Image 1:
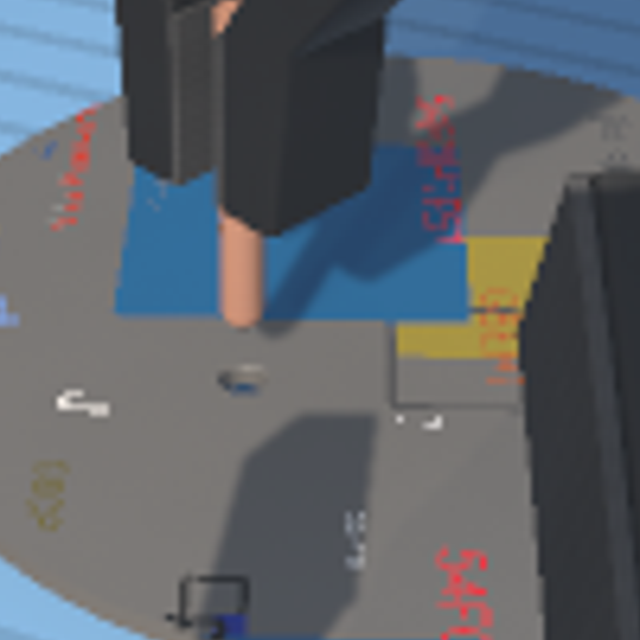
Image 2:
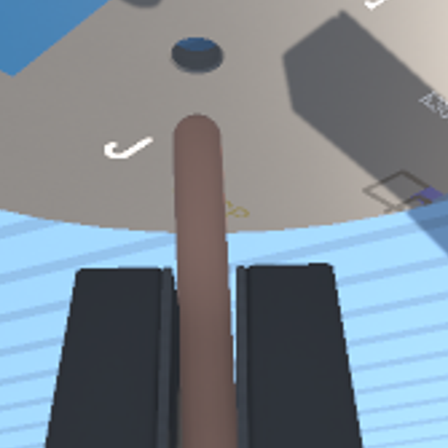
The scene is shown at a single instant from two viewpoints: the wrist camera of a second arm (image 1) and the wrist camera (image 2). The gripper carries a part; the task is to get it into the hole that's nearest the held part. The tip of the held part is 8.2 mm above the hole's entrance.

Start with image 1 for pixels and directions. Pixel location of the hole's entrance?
(243, 378)
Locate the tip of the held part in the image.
(243, 323)
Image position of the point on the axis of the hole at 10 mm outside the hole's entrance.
(243, 310)
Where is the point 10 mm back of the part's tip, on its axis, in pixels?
(242, 255)
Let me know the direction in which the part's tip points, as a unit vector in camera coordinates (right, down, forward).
[0.04, 0.82, 0.57]
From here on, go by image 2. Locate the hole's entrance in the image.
(196, 56)
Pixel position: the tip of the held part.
(196, 118)
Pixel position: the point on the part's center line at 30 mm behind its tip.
(208, 394)
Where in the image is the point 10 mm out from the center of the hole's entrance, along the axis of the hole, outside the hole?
(195, 131)
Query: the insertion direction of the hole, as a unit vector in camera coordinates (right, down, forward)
[-0.02, -0.88, 0.48]
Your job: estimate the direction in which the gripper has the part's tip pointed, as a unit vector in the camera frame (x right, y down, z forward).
[-0.06, -0.90, 0.44]
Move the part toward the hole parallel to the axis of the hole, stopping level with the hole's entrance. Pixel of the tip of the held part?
(196, 56)
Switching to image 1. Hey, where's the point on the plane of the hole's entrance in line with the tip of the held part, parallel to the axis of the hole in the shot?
(242, 379)
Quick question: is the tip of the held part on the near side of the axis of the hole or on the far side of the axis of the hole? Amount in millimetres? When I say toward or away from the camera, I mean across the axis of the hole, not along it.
Near side, 0.1 mm
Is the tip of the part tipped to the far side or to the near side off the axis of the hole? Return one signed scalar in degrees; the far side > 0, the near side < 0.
3.5
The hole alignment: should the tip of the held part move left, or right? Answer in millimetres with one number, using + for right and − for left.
0.1
